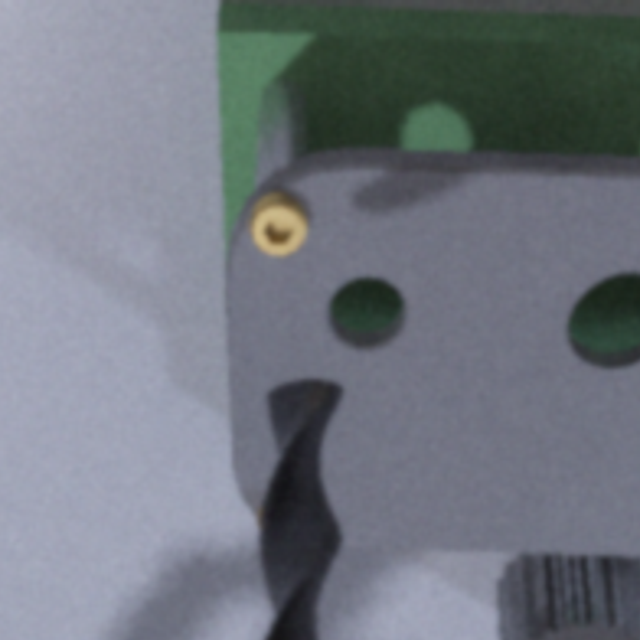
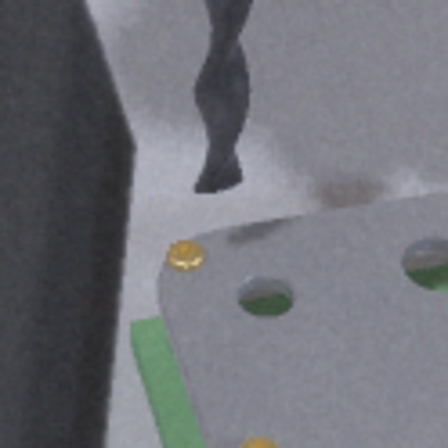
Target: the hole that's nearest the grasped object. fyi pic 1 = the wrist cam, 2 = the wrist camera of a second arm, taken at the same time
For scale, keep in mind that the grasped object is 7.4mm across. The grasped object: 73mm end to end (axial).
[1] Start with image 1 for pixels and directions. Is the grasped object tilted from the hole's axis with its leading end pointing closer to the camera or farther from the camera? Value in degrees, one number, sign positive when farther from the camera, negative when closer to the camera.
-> 0
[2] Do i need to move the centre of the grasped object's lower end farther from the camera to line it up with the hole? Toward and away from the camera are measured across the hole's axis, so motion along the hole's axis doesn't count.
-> yes
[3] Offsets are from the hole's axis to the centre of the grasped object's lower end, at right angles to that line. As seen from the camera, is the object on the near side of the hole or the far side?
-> near
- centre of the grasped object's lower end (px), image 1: (305,394)
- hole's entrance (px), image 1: (366,314)
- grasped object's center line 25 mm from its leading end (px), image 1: (298,601)
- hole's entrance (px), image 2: (265,295)
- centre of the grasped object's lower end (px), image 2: (218,183)
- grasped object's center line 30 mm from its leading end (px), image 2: (224,5)
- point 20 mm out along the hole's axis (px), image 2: (273,192)
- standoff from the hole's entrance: 18.2 mm
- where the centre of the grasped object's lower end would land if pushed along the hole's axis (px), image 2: (213,277)
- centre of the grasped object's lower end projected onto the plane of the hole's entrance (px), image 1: (308,265)
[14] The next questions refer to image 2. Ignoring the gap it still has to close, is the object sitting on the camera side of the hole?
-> No
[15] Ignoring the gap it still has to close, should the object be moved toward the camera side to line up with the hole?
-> Yes
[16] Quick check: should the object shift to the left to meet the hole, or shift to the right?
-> It should shift to the right.
